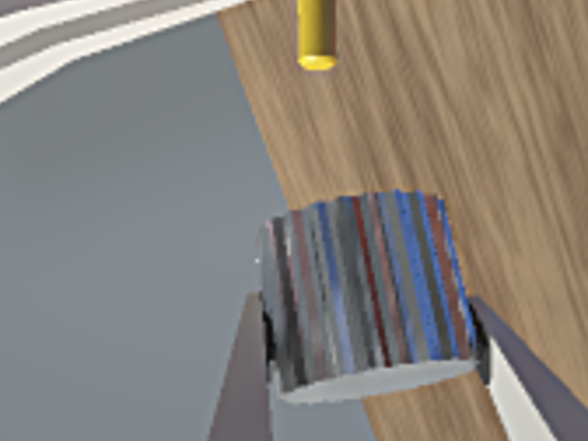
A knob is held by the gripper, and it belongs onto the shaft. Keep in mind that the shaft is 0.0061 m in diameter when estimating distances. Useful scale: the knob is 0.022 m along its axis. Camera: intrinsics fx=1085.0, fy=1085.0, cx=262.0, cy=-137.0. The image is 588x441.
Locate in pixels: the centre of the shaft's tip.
(318, 65)
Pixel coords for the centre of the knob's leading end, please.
(349, 221)
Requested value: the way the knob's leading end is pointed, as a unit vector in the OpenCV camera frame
[-0.15, -0.83, 0.54]
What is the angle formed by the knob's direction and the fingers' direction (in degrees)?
56
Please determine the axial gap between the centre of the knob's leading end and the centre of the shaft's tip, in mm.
24.1
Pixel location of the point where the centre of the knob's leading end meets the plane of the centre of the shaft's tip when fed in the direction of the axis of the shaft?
(344, 63)
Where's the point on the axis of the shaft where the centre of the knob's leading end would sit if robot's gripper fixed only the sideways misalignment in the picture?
(321, 222)
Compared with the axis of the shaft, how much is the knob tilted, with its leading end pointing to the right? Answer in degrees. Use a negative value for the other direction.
-9
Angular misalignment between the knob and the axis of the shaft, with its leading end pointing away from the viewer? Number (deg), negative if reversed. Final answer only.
+3
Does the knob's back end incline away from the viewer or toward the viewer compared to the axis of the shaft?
toward
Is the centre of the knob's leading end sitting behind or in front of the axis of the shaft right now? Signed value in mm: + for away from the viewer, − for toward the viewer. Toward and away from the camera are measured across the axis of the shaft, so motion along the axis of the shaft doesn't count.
-0.6
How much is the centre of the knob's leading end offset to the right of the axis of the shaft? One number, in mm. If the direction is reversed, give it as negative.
+4.2
